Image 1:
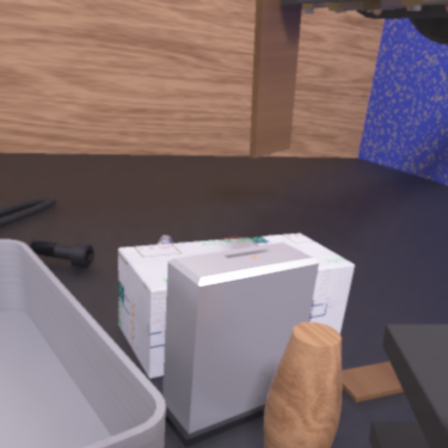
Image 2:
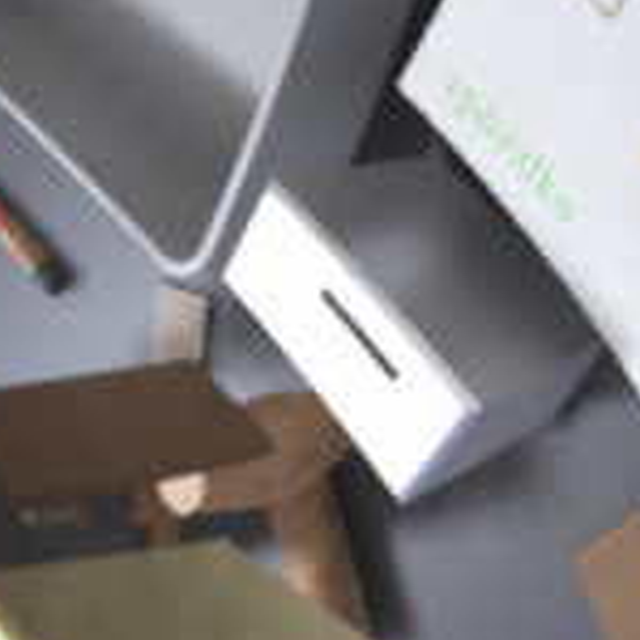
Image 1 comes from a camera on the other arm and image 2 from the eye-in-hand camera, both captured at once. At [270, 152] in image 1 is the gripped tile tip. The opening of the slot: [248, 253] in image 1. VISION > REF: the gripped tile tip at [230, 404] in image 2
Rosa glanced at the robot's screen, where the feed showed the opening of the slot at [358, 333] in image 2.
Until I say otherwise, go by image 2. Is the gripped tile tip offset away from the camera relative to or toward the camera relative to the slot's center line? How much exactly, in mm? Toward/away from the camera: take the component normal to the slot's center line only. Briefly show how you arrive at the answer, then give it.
Image 2: tip at [230, 404], slot at [358, 333]
Image 1: tip at [270, 152], slot at [248, 253]
Let g be the gap along the axis, d the offset away from image 2's camera, and s the offset downward in image 2
s ≈ 4.0 mm
In image 2 it looks 19.5 mm out along the axis: 0.58 g + 0.81 d - 0.02 s = 19.5
In image 1 it looks 35.8 mm out along the axis: 0.94 g - 0.35 d + 0.03 s = 35.8
Solving: g = 37.1 mm, d = -2.4 mm
Final answer: toward, 2.4 mm

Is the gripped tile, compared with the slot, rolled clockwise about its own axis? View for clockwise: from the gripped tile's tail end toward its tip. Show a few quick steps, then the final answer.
Across its tip, its midline runs from [227, 412] to [232, 396]
Matched to the slot, that would run from [226, 410] to [234, 398]
So it's rolled about 14° counterclockwise
Final answer: no

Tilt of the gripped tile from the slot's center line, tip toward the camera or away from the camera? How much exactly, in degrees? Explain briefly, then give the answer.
If it were straight, the gripped tile would be seen about 44° from end-on
It's seen about 50° from end-on
Its tail end leans 50 - 44 = 6° away from the camera, so its tip points toward the camera
Final answer: toward, 6°

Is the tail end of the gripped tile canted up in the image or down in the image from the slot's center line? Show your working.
Tip at [230, 404]
30 mm back along its center line: [45, 439]
If it were straight, that would be at [61, 454]
The difference has a component of 17.9 px up in the image
At about 8.48 px/mm, that's 17.9 / 8.48 = 2.1 mm
Its tail end leans asin(2.1 / 30) = 4° that way, so its tip points down in the image
Final answer: up
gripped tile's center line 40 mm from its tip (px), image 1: [278, 21]
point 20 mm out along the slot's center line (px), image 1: [254, 201]
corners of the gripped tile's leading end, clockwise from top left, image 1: [249, 157], [284, 147], [290, 148], [255, 158]
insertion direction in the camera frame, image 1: [-0.11, 0.90, 0.41]
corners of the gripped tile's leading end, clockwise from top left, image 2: [191, 356], [276, 440], [270, 456], [187, 372]
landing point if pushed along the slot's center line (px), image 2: [377, 355]
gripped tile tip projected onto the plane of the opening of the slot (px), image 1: [258, 251]

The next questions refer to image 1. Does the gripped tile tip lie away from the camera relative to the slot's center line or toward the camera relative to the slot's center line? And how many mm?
away, 3.0 mm

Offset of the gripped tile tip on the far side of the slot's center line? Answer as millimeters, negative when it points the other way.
3.0
